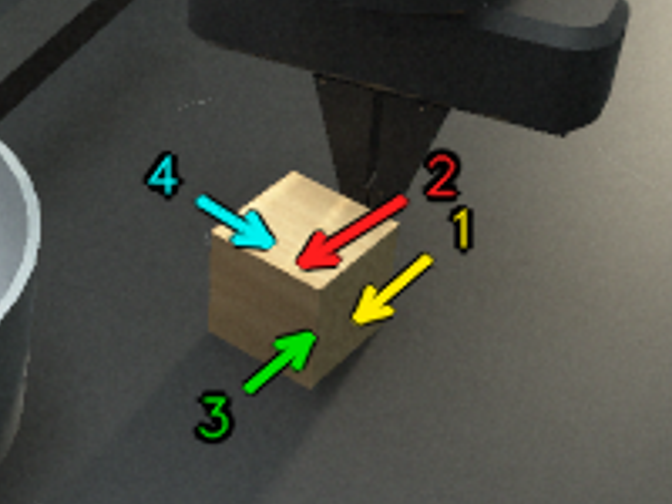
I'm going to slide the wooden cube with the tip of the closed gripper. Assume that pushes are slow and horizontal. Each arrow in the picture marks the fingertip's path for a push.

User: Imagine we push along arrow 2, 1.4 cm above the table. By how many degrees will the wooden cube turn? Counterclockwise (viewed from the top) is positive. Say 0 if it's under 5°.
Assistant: 17
